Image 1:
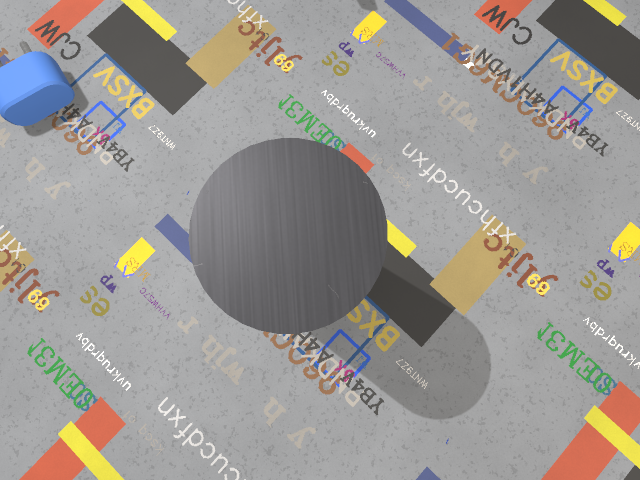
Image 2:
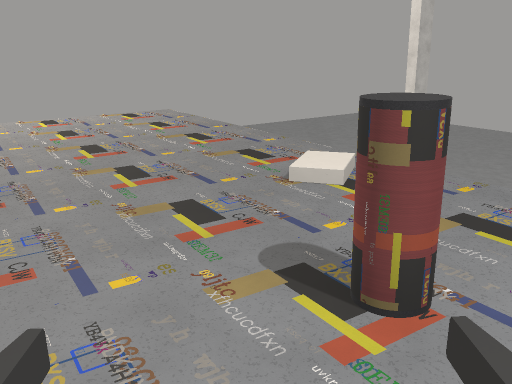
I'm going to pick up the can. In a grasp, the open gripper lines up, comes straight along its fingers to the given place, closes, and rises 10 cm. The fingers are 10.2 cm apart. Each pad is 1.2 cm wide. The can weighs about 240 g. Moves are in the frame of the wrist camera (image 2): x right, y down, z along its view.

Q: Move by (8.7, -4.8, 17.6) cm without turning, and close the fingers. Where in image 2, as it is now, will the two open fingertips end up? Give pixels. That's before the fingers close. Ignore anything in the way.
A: (310, 177) and (471, 173)

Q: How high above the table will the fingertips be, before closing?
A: 8.5 cm

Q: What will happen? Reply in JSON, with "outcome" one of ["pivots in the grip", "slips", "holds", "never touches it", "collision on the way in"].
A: {"outcome": "holds"}
